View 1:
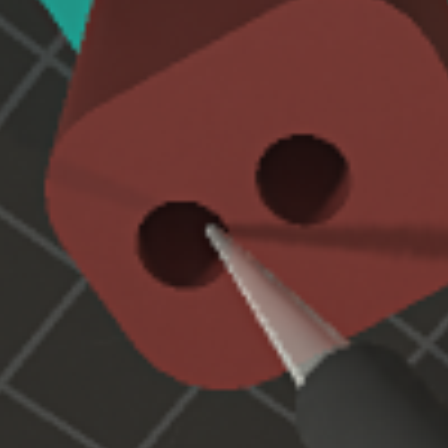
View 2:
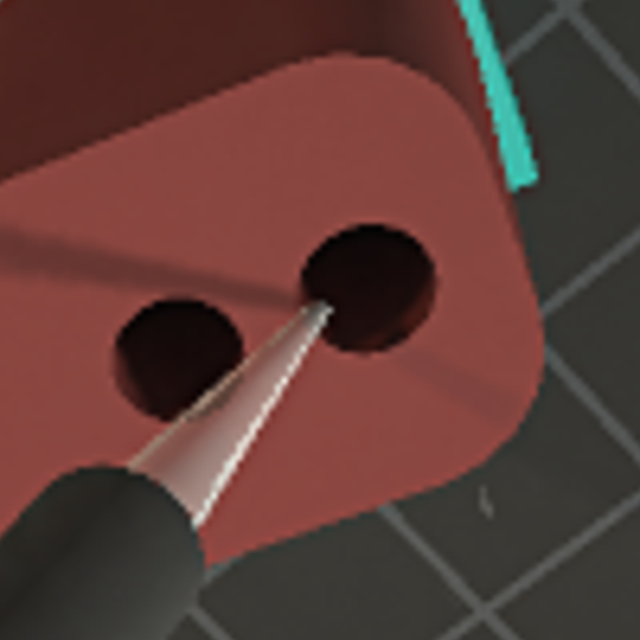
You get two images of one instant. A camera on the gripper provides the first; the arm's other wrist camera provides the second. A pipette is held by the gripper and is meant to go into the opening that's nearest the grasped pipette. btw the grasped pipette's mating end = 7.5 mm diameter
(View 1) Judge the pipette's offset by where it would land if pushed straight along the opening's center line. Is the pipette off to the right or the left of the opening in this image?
The right
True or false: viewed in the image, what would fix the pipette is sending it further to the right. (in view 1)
False
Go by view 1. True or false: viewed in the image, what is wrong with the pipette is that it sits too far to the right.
True
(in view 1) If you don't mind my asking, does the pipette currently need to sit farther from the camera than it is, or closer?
farther
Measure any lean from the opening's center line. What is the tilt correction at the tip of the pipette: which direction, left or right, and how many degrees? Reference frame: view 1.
Right, 17°
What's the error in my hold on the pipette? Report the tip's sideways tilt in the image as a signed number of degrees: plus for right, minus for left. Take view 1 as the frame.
-17°
